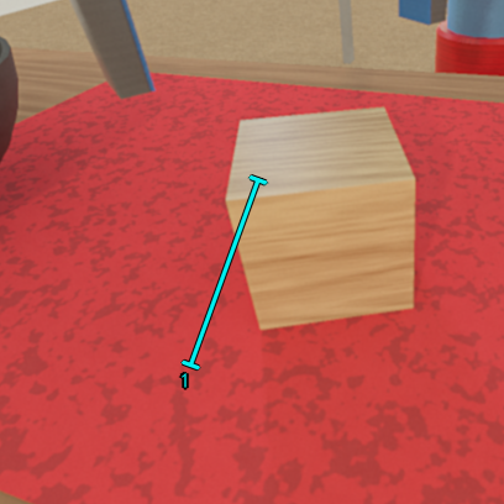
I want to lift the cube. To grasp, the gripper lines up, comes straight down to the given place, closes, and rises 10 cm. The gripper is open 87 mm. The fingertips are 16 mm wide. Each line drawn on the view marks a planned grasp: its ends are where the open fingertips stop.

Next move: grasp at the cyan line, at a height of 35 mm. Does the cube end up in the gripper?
No.
